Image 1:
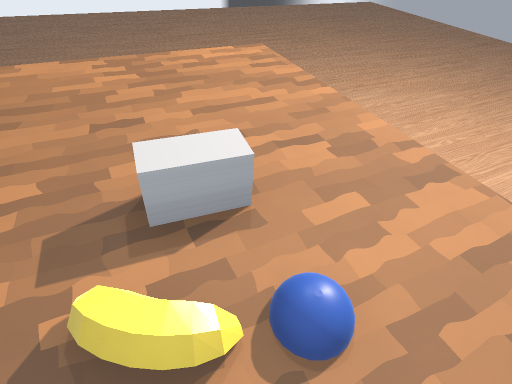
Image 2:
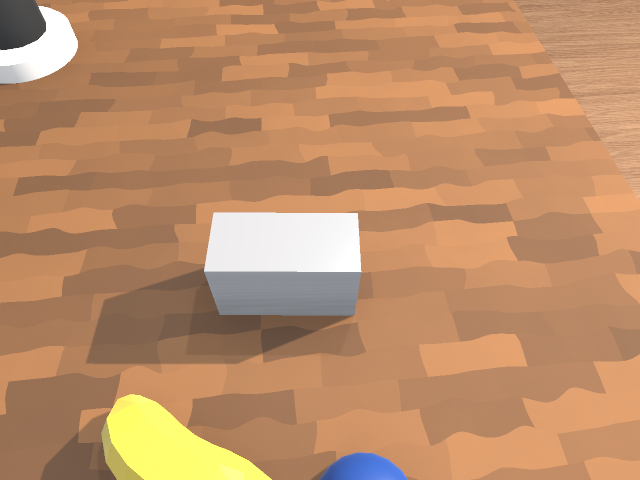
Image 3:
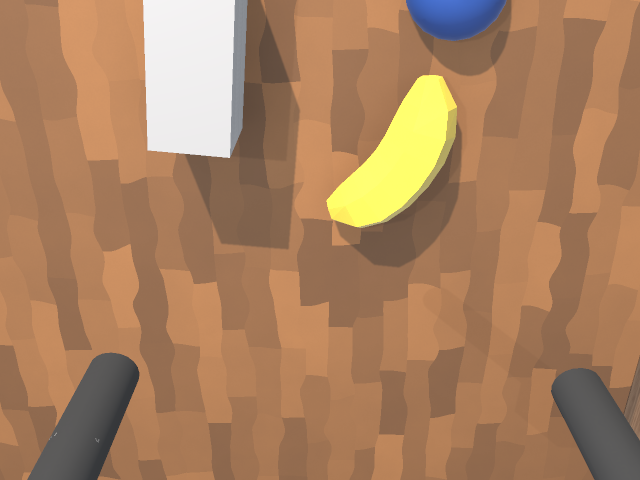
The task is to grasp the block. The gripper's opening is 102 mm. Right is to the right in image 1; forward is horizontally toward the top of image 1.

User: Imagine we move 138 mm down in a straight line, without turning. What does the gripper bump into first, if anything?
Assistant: Nothing
